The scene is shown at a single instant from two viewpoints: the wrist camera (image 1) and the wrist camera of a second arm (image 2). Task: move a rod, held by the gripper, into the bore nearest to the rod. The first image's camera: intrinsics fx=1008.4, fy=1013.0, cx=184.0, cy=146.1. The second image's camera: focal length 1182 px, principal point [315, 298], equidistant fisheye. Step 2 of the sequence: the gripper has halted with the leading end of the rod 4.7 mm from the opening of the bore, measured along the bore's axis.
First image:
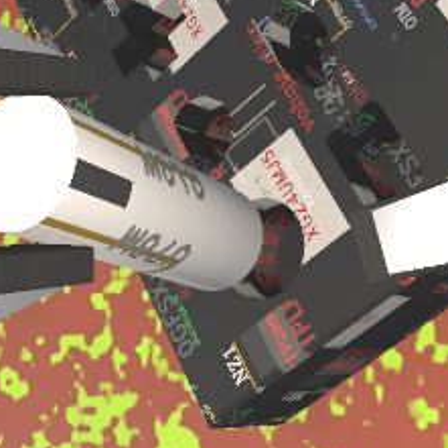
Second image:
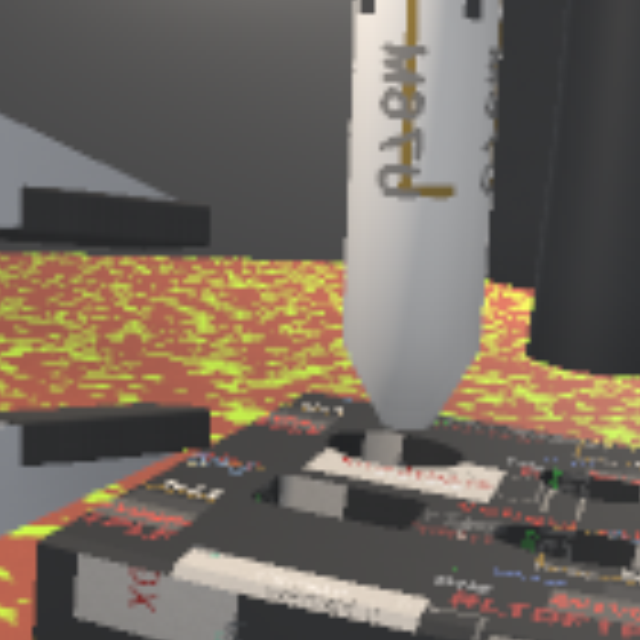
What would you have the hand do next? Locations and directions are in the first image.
Swing the rod's back end 5° down in the image and 8° farther from the camera, pivoting on its tip. Move the rod 0.9 mm up in the image and 2.0 mm closer to the camera. Then guide it straight in.
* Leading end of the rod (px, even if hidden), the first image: [241, 248]
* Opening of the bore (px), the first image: [261, 248]
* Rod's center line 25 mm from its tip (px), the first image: [189, 228]
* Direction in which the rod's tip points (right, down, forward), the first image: [0.47, 0.25, 0.84]
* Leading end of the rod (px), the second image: [406, 420]
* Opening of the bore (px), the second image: [395, 449]
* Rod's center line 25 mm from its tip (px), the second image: [415, 273]
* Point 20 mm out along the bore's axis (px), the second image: [411, 329]
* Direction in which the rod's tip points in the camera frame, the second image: [-0.03, 0.96, 0.27]
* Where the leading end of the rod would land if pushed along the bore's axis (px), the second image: [402, 447]
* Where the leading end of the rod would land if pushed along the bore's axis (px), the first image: [253, 250]

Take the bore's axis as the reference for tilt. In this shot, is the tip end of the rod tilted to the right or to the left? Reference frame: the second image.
It's tilted to the right.

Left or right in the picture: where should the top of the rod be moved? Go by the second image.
Right
